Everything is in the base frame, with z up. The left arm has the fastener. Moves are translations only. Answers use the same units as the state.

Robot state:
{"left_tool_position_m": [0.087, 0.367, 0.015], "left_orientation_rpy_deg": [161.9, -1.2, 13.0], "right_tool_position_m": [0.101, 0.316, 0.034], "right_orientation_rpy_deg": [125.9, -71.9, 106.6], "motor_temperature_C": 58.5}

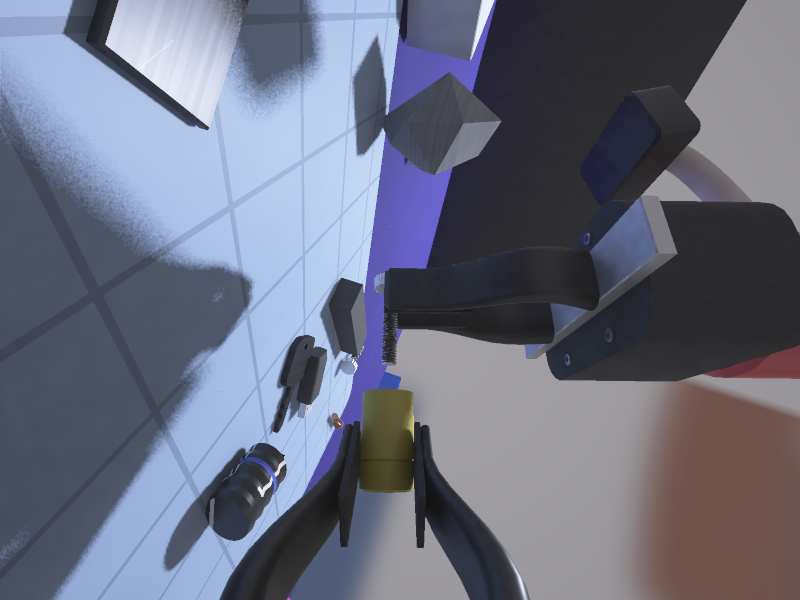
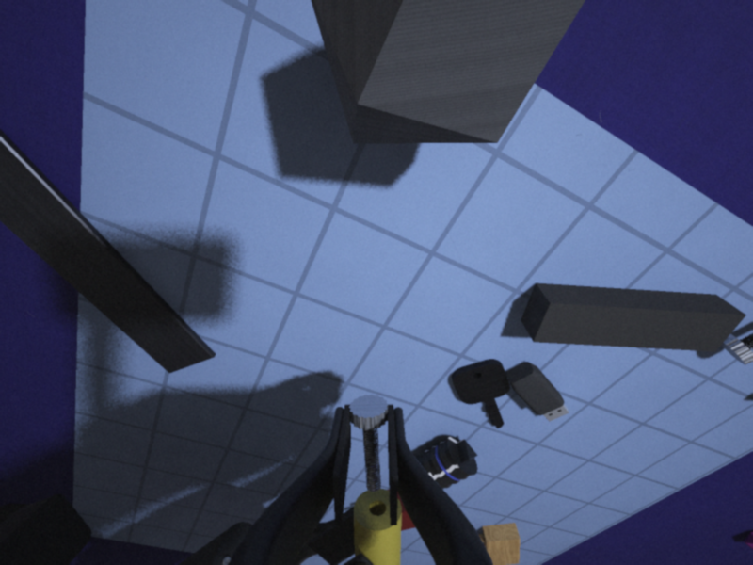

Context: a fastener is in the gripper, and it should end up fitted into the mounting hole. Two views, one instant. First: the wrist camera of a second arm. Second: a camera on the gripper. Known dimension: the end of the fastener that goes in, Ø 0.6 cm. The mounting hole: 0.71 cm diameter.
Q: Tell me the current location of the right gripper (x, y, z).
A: [0.101, 0.316, 0.034]
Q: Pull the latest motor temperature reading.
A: 58.5 C
